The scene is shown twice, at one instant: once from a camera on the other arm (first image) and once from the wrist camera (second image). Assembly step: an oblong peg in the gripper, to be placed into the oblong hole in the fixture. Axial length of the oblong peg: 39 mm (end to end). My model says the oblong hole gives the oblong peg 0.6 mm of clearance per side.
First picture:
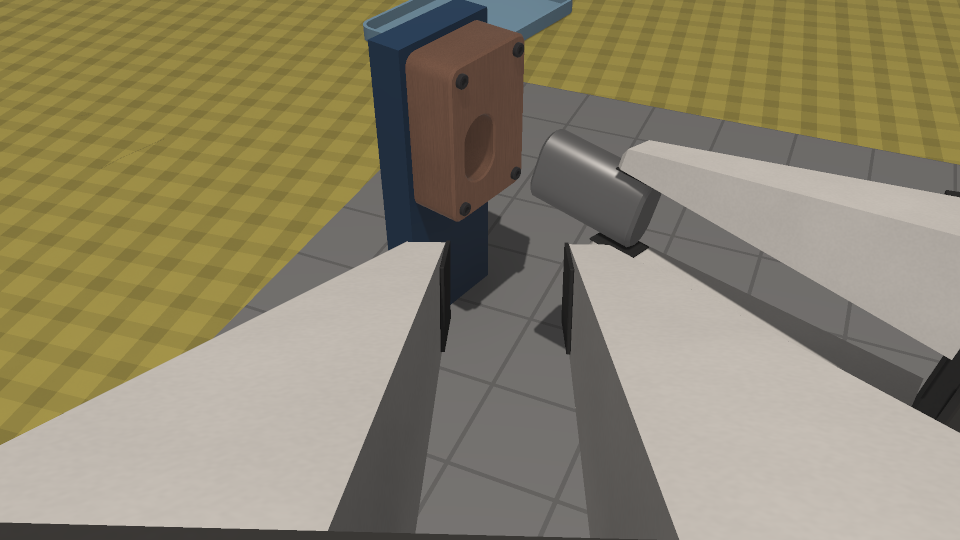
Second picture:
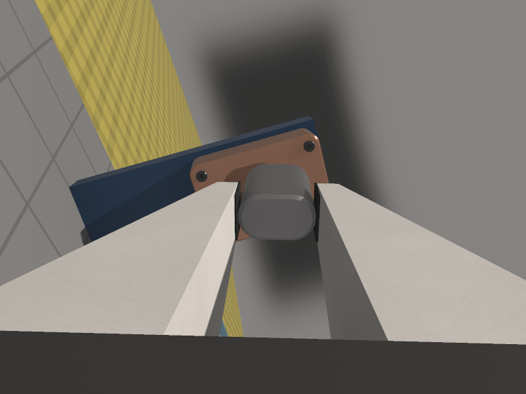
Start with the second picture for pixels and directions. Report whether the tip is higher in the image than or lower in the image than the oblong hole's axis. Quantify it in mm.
higher, 10 mm

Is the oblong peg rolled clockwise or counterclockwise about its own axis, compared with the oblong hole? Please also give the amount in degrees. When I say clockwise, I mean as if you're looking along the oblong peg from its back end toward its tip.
clockwise, 15°

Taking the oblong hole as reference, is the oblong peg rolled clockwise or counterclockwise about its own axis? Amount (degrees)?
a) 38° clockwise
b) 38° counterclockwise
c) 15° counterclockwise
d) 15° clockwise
d

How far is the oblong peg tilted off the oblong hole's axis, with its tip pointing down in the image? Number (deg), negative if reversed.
-2

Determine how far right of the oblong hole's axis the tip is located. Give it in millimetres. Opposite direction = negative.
9
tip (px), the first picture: x=546, y=161
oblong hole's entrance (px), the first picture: x=480, y=148
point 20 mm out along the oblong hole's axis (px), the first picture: x=523, y=166
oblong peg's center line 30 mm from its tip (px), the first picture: x=621, y=201
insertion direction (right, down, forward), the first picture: [-0.78, -0.39, 0.49]
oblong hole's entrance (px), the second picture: x=250, y=183
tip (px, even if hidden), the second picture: x=277, y=182
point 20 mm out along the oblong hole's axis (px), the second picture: x=253, y=195
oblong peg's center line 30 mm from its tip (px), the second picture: x=277, y=208
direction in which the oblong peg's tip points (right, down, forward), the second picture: [0.04, -0.33, 0.94]
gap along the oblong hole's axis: 34 mm
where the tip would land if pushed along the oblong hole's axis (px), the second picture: x=268, y=164
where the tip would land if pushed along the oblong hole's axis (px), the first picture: x=467, y=130
